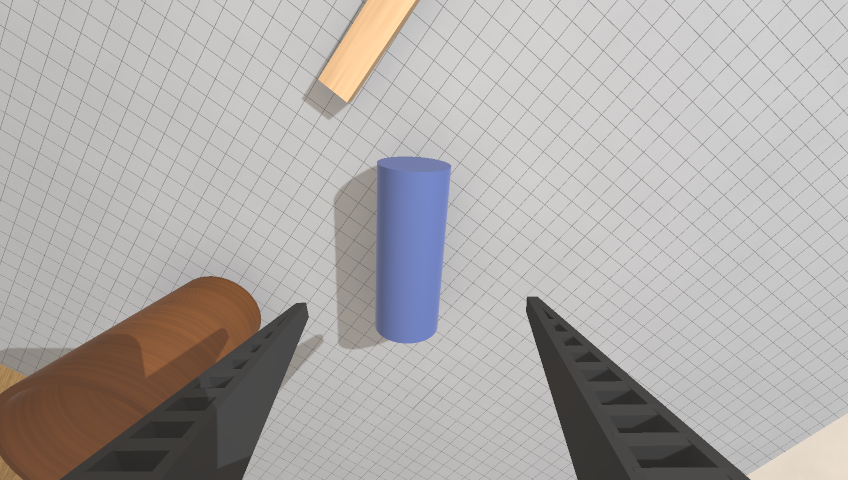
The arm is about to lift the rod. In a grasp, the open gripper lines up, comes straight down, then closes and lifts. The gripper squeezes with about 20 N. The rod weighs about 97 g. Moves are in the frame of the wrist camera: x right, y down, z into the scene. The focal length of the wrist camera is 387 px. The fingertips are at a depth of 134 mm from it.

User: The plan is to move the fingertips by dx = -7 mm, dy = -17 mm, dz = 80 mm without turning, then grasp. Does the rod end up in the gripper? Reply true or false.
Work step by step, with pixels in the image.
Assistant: Open fingertips: (337, 254) and (474, 249)
Their height above the table: 20 mm
Way in: clear.
The fingers overlap it by 18 mm from their tips.
Width at the pads: 38 mm
Once gripped, the pads press on it about 10° from head-on.
Weight: about 97 g
Center of mass: (409, 250), 1 mm horizontally from the middle of where it's gripped
The pads can hold that.
Answer: true

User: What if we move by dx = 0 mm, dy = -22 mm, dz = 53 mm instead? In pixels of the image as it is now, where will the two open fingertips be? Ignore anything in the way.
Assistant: (340, 244) and (497, 238)

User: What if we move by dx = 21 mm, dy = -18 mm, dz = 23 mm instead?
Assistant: (376, 256) and (564, 250)
